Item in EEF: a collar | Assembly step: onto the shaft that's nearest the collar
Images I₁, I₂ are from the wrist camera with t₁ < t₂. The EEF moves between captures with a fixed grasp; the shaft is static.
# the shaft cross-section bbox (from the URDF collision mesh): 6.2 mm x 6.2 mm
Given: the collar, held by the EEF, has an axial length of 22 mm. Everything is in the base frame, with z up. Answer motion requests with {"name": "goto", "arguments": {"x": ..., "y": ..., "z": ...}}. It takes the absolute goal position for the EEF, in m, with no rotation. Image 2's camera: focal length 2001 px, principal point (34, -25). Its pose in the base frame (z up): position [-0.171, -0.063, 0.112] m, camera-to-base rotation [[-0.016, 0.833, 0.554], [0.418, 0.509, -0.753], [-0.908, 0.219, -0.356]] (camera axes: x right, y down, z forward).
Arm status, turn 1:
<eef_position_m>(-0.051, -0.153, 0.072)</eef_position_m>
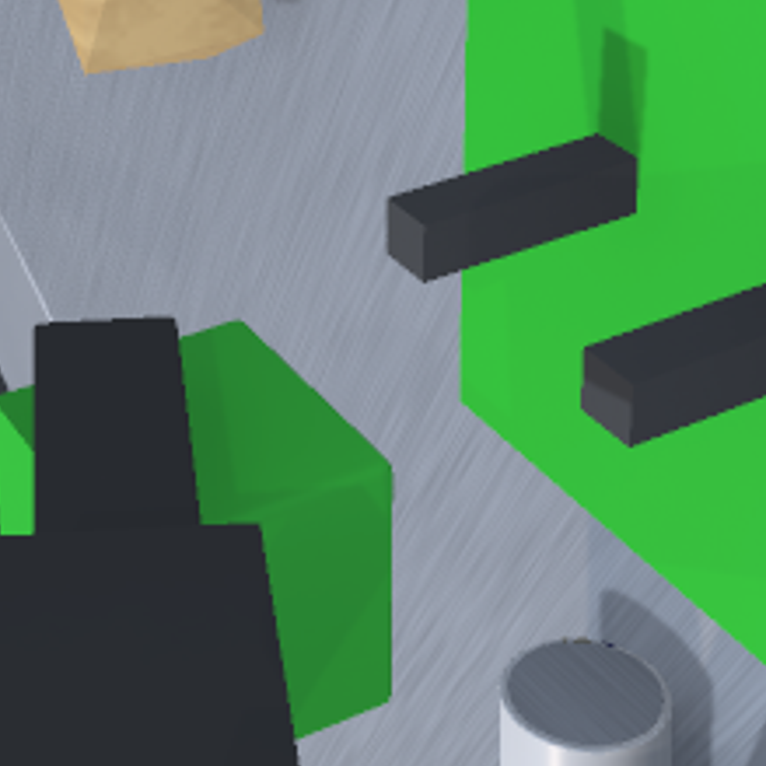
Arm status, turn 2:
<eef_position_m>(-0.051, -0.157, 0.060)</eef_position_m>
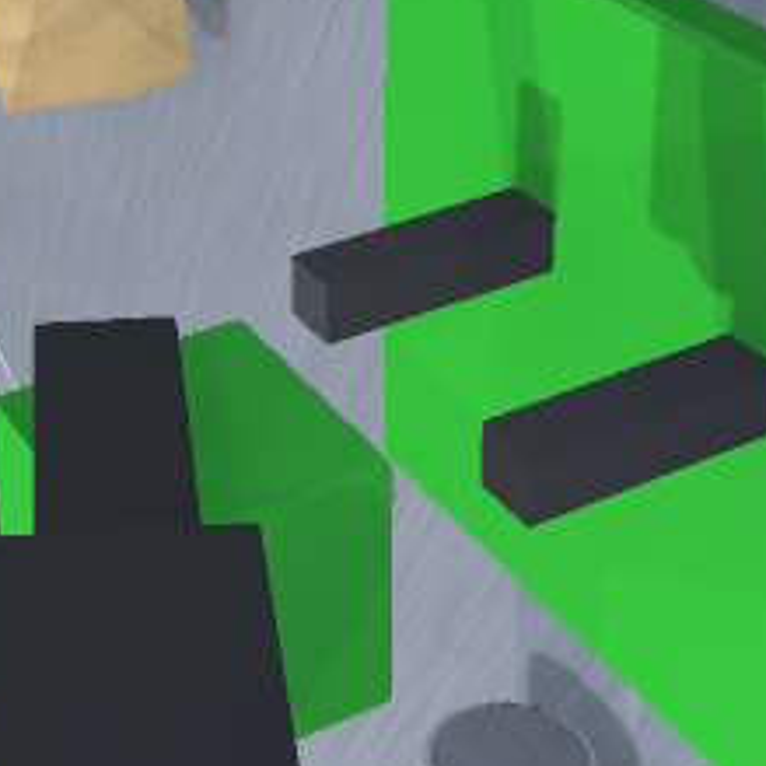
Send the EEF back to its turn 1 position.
{"name": "goto", "arguments": {"x": -0.051, "y": -0.153, "z": 0.072}}

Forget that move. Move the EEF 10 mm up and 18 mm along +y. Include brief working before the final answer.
Now at (-0.051, -0.157, 0.060)
Move by (0.000, 0.018, 0.010)
x: -0.051 + 0.000 = -0.051
y: -0.157 + 0.018 = -0.139
z: 0.060 + 0.010 = 0.070
Answer: {"name": "goto", "arguments": {"x": -0.051, "y": -0.139, "z": 0.070}}
